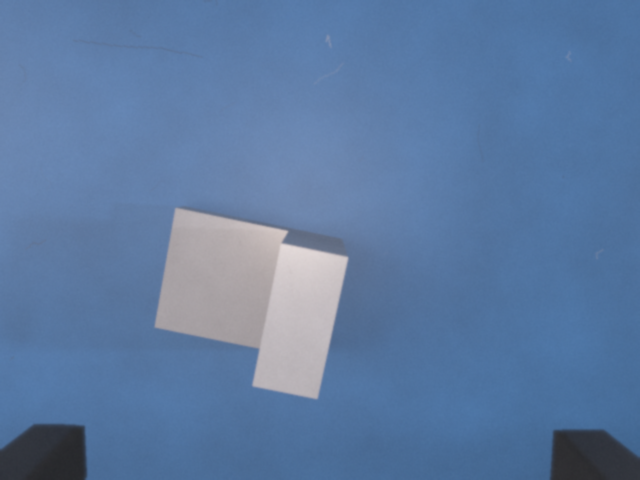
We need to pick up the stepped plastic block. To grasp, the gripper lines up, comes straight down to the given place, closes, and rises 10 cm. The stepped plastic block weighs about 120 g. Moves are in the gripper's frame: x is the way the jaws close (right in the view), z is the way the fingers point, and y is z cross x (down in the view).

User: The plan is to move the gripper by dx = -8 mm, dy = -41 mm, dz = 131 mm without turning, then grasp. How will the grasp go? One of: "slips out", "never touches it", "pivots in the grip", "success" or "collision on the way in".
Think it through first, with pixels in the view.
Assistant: Open fingertips: [194, 208] and [409, 210]
Their height above the table: 25 mm
Way in: clear.
Between the pads: nothing. They close 5 mm to the side of it.
Answer: never touches it

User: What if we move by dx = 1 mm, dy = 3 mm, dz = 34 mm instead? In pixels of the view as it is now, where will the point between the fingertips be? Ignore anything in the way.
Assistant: [321, 396]

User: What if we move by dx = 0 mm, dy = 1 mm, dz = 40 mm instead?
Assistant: [321, 380]

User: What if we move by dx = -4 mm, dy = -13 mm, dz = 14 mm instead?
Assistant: [302, 368]

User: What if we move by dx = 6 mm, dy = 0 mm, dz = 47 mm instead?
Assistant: [341, 369]

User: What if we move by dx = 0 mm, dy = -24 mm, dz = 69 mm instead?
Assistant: [320, 273]

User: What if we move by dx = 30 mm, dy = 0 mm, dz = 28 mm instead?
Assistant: [436, 396]
